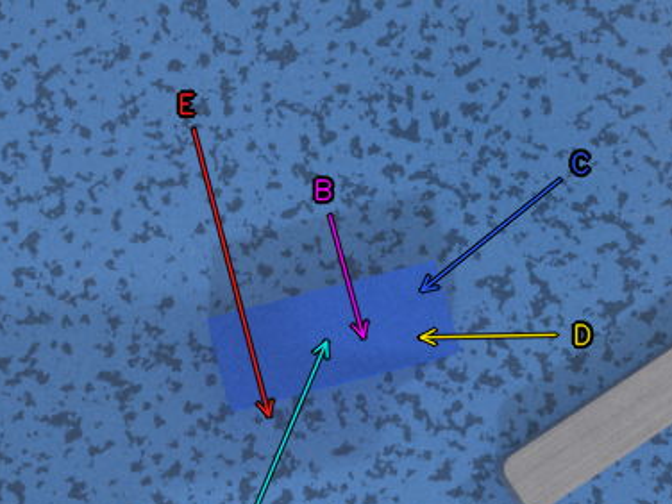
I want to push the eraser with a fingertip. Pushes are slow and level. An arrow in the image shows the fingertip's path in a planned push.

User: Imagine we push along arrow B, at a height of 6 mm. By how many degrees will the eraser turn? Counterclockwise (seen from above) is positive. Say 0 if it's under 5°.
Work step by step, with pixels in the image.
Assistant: The push goes from (329, 215) to (363, 337).
In the image, it goes mostly down.
The center of mass is at (331, 337).
The push's line passes right of the center of mass.
Pushing down, right of the center of mass, turns it clockwise.
Answer: -25
